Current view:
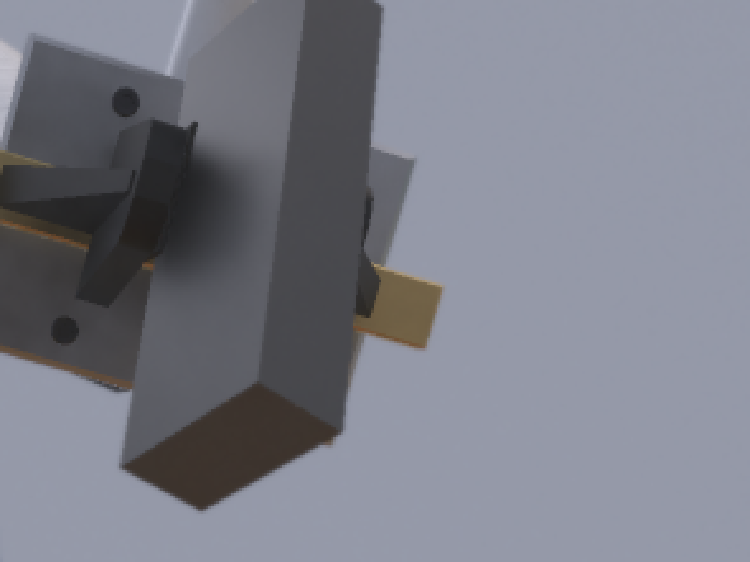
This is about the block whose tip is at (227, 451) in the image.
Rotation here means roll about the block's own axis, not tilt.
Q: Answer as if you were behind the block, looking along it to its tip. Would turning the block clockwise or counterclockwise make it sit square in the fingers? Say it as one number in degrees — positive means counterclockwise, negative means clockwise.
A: -24
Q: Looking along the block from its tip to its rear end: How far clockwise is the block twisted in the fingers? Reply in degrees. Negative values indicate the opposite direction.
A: +24
